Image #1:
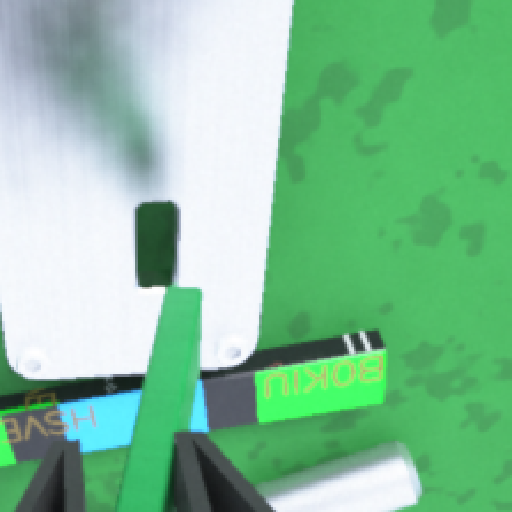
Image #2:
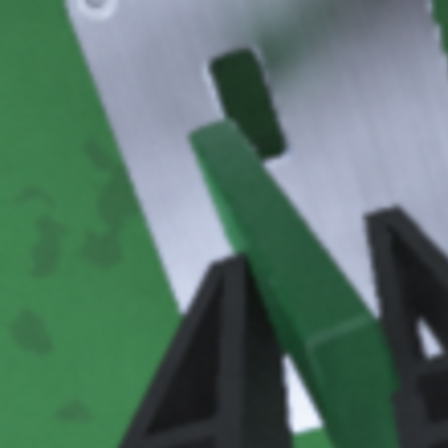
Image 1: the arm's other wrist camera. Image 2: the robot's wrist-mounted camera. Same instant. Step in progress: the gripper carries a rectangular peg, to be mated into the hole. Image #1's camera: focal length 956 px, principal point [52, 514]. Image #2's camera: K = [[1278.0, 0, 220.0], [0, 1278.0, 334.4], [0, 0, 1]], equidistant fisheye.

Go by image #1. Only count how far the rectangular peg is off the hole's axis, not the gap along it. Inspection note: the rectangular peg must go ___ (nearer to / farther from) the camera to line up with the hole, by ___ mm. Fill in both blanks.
Farther from, 1.2 mm

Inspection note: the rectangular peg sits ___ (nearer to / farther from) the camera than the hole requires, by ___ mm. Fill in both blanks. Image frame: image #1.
Nearer to, 1.2 mm

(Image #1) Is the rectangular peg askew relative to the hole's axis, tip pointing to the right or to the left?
Right

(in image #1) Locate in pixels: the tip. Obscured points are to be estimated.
[183, 327]

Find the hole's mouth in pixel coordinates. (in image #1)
[156, 248]

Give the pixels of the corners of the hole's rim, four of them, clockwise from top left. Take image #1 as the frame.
[135, 205], [178, 202], [176, 288], [136, 291]

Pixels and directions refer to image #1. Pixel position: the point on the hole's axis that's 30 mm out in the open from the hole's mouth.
[173, 345]

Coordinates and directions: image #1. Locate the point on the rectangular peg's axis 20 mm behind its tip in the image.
[168, 404]

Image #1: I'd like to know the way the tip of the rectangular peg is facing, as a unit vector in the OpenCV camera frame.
[0.20, -0.71, 0.68]

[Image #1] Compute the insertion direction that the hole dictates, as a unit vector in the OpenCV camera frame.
[-0.02, -0.72, 0.69]

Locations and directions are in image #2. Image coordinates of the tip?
[228, 180]

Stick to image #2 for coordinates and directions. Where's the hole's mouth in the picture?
[247, 108]

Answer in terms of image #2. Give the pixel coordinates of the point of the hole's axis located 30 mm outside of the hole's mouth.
[237, 171]

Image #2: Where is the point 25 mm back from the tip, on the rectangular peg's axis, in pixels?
[264, 238]

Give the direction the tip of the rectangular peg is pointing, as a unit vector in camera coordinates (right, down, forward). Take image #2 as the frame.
[-0.15, -0.37, 0.92]

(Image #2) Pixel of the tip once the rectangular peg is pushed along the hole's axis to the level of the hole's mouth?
[239, 122]

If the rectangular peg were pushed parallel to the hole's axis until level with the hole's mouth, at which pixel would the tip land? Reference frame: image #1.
[166, 240]
